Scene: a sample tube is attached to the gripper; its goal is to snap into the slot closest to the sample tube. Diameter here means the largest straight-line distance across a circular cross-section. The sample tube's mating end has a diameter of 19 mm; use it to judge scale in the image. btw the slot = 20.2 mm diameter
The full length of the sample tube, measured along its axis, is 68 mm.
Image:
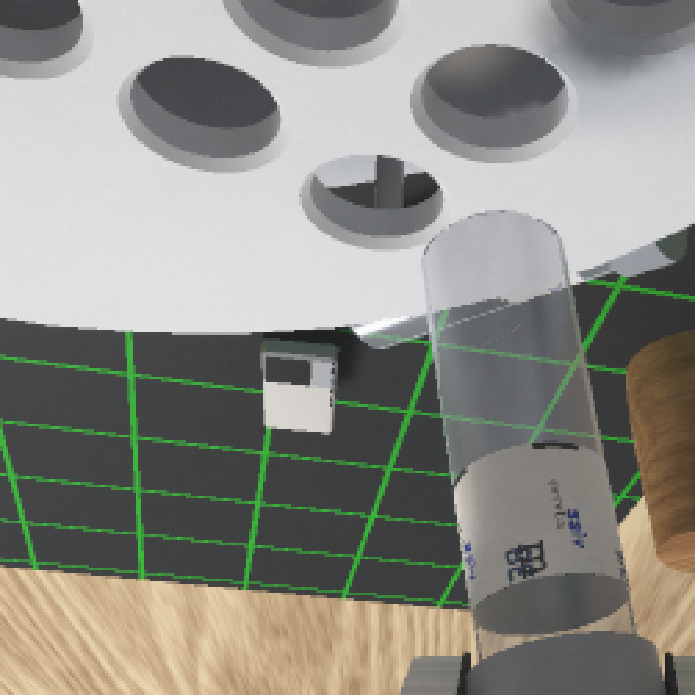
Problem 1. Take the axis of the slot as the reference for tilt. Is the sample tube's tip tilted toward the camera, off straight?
No.
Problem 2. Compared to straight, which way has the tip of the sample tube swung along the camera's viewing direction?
Away from the camera
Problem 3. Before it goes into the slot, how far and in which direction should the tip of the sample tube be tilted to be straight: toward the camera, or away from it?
1.7° toward the camera
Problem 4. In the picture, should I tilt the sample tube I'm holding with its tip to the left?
No
